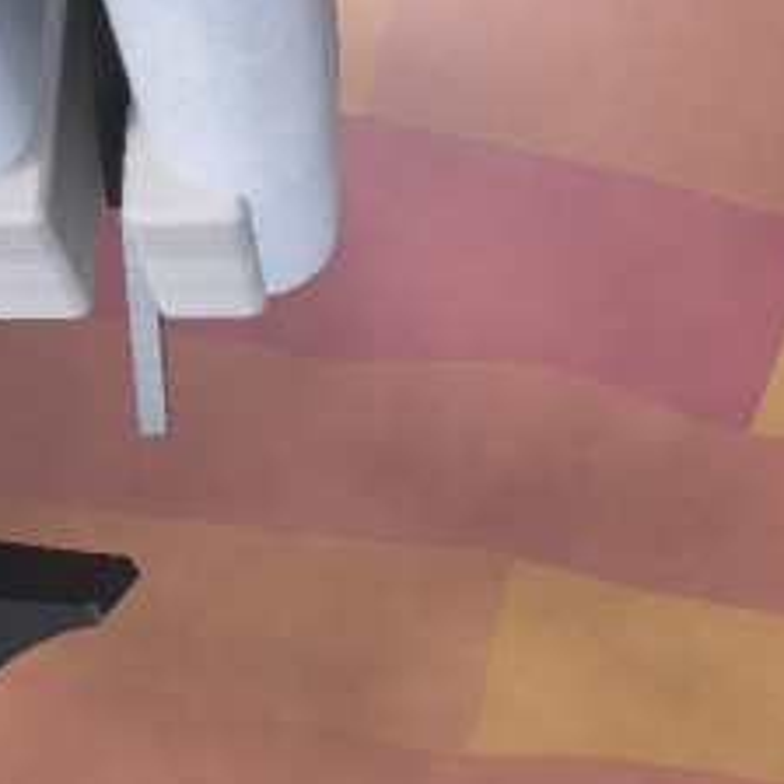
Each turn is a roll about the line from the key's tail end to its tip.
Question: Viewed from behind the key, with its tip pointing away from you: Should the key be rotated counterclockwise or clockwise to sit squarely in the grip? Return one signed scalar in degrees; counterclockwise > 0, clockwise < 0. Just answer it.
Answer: -6
